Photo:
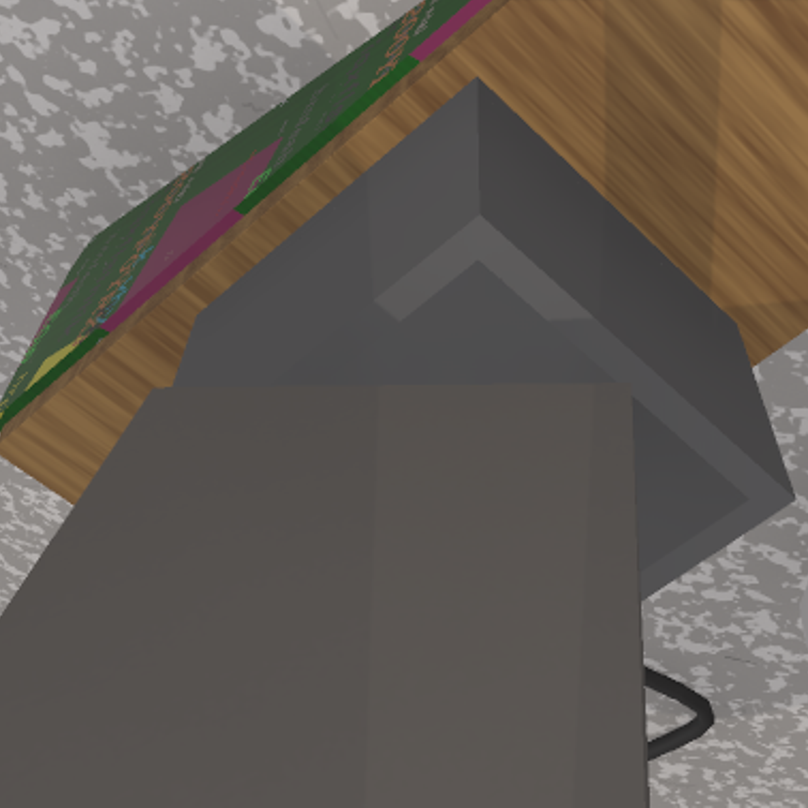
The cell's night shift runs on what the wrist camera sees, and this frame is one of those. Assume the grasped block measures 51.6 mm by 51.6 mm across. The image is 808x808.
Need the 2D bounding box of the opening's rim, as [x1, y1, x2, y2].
[184, 259, 749, 690]

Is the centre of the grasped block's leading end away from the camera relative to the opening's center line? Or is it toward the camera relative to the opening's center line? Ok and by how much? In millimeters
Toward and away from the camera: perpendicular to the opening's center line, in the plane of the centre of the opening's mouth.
toward, 7 mm

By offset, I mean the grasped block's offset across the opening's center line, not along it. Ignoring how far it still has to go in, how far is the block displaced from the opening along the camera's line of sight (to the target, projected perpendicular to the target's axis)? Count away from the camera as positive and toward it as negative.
-7 mm

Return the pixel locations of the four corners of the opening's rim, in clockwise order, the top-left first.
[184, 493], [478, 259], [749, 499], [462, 690]

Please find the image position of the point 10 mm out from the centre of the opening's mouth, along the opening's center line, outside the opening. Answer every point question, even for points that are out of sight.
[469, 558]

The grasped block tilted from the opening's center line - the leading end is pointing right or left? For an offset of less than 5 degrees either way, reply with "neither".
right

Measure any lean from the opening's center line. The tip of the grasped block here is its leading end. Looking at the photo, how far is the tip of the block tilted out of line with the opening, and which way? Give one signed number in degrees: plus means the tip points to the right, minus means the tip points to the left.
7°

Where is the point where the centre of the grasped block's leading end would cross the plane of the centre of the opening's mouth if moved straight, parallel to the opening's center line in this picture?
[416, 453]

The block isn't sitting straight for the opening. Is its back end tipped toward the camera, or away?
Toward

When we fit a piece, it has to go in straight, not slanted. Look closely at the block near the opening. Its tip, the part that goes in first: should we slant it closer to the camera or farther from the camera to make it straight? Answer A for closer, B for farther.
A

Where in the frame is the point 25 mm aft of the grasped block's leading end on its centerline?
[364, 783]

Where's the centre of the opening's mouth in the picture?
[469, 496]

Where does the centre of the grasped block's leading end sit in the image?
[409, 585]

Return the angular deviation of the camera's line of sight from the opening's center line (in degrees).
45 degrees

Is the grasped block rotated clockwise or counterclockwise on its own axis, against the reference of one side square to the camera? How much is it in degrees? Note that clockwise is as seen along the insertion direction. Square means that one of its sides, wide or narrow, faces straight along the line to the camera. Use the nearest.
counterclockwise, 16 degrees
